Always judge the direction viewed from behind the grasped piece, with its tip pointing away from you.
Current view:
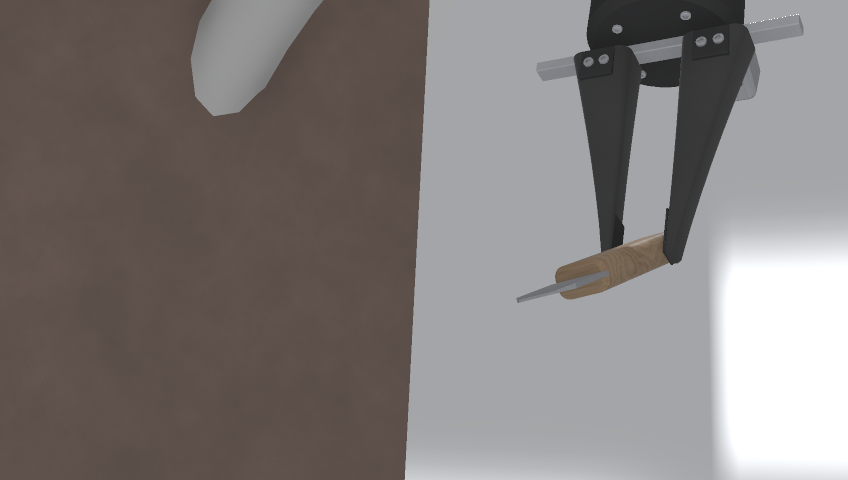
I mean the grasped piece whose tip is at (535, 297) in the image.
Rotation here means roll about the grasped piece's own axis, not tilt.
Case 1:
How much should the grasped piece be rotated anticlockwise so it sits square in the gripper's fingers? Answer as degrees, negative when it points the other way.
10
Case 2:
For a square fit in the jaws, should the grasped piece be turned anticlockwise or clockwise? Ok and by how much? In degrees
anticlockwise, 10 degrees
